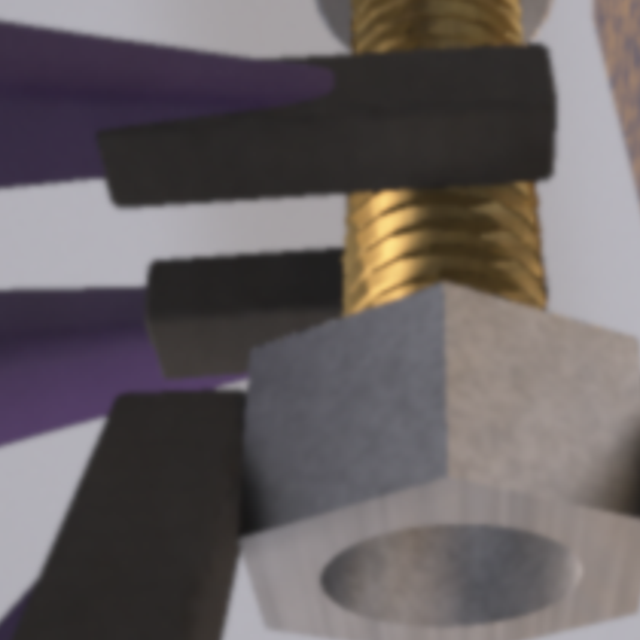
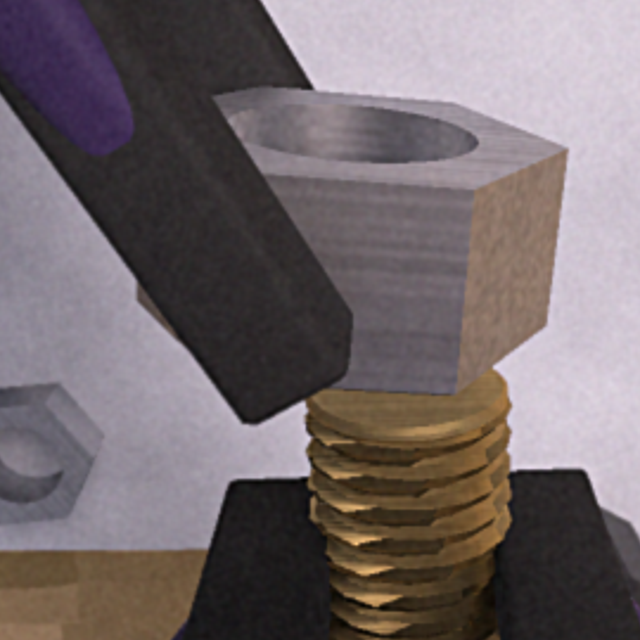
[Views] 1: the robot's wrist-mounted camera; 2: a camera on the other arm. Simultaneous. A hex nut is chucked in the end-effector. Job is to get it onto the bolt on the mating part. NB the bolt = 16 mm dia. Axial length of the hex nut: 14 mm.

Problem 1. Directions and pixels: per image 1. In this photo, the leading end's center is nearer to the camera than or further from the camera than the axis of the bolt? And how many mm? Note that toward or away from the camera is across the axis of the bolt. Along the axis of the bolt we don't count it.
4 mm nearer
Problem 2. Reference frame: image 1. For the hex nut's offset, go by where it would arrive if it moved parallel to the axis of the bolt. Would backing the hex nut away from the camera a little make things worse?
No
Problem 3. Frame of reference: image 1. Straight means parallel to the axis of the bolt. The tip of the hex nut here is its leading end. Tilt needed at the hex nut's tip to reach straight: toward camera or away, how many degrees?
Away, 5.2°
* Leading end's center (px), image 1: [447, 395]
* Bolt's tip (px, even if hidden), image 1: [447, 367]
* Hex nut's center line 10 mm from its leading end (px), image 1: [450, 527]
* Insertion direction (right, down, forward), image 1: [-0.07, -0.76, 0.64]
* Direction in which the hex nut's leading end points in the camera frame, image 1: [-0.06, -0.82, 0.57]
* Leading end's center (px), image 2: [345, 317]
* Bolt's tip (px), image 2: [407, 384]
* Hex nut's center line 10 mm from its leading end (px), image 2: [351, 182]
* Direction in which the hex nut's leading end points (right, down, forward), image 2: [-0.10, 0.90, 0.42]
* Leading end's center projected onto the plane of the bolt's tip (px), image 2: [349, 386]
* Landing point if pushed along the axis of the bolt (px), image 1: [445, 332]
